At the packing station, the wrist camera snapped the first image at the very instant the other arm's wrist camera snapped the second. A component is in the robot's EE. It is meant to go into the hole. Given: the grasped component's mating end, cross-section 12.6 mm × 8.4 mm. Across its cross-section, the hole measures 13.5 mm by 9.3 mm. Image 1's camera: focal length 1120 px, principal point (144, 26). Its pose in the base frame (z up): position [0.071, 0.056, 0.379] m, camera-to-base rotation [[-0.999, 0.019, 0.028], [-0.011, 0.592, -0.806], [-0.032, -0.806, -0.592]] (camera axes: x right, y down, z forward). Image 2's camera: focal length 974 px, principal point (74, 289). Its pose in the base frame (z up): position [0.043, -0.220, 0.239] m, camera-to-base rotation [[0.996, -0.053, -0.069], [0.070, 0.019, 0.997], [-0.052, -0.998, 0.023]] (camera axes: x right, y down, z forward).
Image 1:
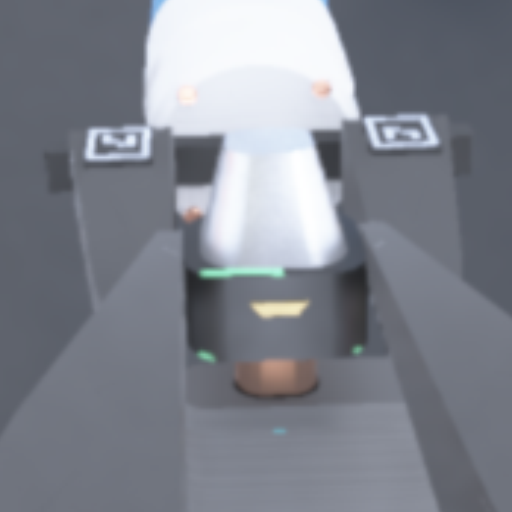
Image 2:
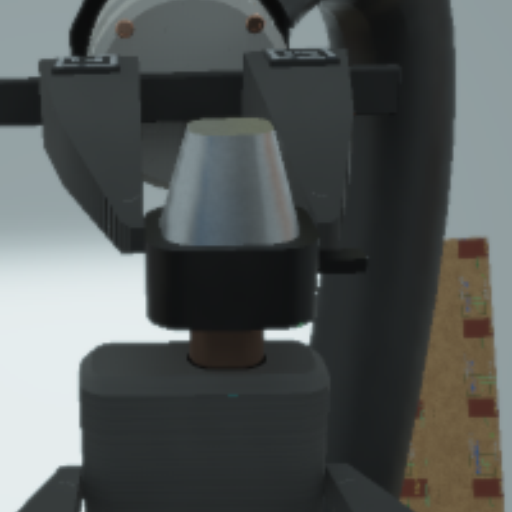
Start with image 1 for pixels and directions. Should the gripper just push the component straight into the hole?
Yes. It's lined up and straight, so push it straight in.
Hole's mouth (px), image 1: (276, 381)
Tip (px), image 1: (276, 381)
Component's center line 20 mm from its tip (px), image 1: (272, 262)
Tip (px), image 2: (226, 356)
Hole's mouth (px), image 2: (226, 357)
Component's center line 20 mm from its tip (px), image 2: (228, 246)
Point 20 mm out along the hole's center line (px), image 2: (228, 246)
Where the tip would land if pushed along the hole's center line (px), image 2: (226, 357)
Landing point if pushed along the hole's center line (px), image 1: (276, 381)
